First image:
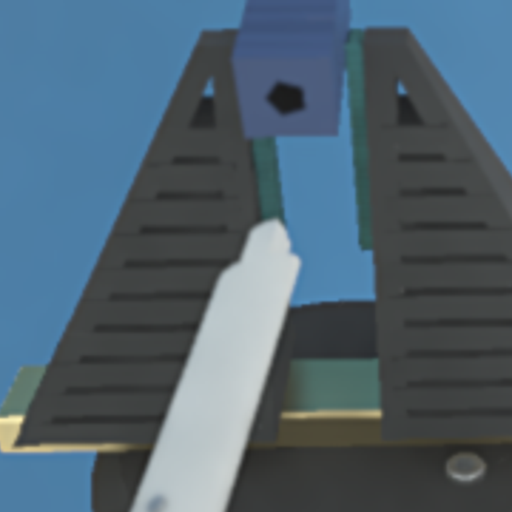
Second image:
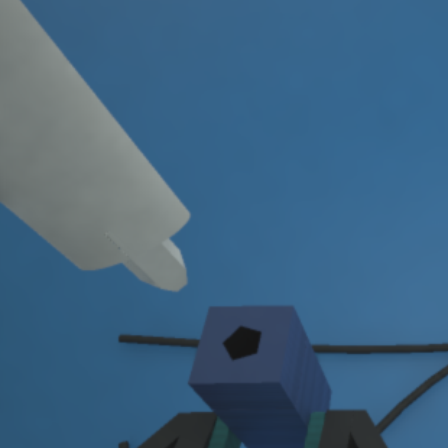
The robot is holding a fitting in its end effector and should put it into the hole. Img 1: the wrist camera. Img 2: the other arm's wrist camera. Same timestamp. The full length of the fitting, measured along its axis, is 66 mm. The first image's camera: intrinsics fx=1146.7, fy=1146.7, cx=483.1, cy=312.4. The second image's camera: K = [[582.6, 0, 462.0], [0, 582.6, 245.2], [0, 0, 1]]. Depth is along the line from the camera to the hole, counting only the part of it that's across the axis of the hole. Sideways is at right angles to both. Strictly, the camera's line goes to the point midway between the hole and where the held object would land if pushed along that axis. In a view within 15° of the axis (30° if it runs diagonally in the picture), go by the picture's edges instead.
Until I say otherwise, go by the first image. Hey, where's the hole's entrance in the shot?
[286, 98]
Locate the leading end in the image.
[274, 226]
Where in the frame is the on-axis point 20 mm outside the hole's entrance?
[263, 230]
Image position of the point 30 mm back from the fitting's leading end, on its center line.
[180, 502]
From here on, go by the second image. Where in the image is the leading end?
[177, 283]
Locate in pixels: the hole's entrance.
[242, 342]
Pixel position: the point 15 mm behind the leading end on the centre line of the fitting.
[49, 151]
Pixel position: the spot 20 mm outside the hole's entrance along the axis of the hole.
[166, 224]
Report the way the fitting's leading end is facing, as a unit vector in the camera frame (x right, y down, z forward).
[0.12, 0.58, 0.81]
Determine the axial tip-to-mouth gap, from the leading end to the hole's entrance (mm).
16.0 mm
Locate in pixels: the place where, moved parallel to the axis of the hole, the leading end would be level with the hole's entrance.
[238, 368]
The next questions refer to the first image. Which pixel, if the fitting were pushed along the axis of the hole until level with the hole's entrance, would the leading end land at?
[291, 123]
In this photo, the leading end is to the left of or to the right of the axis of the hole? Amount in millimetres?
right, 0.9 mm
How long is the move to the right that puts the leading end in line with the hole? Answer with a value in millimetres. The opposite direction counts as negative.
-0.9
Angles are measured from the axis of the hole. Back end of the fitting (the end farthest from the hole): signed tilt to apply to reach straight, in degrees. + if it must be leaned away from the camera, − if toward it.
-3°
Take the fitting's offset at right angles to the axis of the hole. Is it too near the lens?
No
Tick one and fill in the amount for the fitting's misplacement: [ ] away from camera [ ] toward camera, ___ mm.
Away from camera, 2.8 mm
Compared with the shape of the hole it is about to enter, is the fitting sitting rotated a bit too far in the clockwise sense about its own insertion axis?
No
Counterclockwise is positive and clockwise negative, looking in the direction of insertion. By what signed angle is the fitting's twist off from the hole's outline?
+29°
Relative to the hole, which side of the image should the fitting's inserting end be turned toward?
Left
